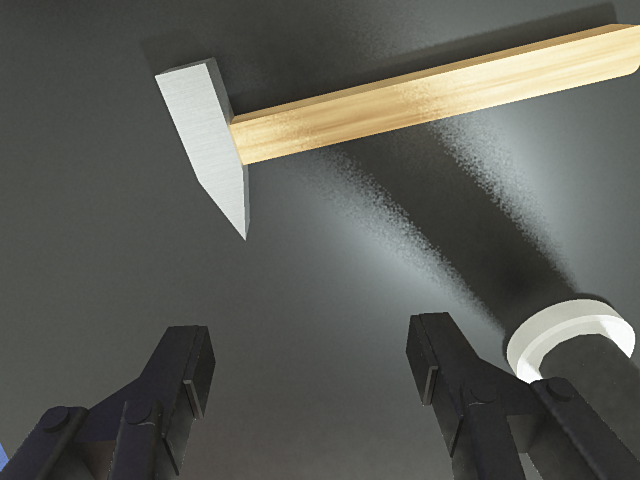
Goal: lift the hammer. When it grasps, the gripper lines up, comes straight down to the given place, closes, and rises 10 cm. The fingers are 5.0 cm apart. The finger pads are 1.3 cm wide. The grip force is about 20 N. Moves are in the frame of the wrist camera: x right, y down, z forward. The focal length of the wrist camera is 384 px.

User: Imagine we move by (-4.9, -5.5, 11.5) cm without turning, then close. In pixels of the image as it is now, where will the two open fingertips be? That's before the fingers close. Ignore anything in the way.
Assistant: (181, 188) and (272, 184)

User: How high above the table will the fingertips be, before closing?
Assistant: 1.5 cm

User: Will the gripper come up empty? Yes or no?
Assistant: No

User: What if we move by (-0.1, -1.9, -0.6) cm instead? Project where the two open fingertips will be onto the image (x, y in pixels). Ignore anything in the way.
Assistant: (202, 270) and (410, 260)

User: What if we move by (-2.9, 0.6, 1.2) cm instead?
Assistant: (122, 353) and (298, 344)

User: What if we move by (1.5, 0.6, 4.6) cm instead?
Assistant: (287, 326) and (419, 319)

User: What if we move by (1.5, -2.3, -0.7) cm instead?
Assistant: (268, 252) and (476, 243)

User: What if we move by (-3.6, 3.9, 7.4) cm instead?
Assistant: (177, 387) and (289, 380)
